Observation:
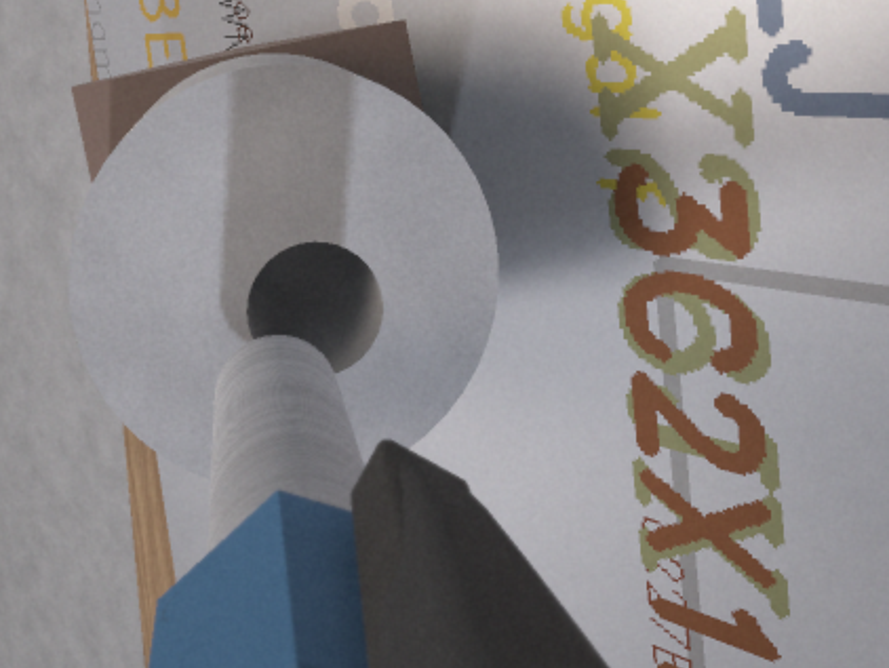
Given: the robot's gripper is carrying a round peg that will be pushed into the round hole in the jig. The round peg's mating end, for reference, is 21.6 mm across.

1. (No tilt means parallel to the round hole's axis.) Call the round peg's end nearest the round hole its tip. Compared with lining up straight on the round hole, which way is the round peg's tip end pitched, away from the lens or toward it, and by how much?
Away from the lens, 2°
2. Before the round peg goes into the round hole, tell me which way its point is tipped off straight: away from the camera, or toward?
Away
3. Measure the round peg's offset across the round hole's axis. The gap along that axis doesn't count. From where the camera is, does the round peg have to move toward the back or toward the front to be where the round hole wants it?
front
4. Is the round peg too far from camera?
Yes
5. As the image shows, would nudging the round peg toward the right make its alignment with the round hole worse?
No
